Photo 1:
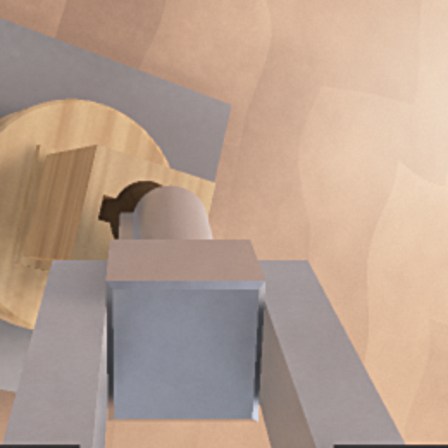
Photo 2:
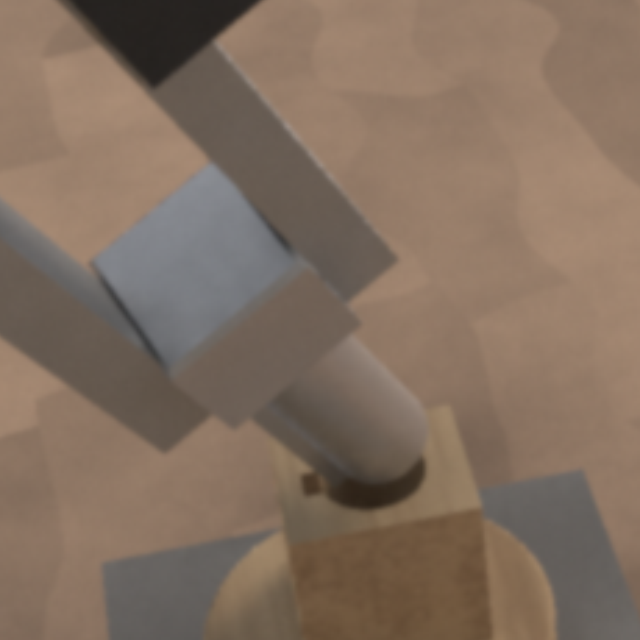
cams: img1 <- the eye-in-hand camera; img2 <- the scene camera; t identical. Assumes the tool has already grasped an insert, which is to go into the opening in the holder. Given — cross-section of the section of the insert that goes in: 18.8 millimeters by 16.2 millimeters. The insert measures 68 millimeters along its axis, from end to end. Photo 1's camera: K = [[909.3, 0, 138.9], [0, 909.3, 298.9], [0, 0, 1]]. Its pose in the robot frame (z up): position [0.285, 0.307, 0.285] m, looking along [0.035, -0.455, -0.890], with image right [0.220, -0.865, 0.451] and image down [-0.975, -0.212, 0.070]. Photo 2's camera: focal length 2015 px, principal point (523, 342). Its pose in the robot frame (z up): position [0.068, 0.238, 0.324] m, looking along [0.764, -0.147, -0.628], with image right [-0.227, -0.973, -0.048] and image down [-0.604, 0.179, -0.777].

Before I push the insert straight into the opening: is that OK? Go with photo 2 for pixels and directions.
No. Swing the insert's rear end 18.1 deg to the right and 26.0 deg further from the camera, pivoting on its leading end. Turn it 18.3 deg clockwise, as seen from its rear end. Shift the insert 2.0 mm to the left. Then guide it straight in.
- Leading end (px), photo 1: (169, 222)
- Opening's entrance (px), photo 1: (145, 220)
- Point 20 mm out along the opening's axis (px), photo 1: (191, 219)
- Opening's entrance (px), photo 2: (371, 472)
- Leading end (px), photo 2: (380, 435)
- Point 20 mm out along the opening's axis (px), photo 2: (359, 377)
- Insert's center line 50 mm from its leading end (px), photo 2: (250, 315)
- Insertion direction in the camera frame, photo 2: [0.05, 0.78, 0.63]
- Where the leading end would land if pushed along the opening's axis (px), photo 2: (384, 469)
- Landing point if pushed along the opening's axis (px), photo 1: (153, 222)
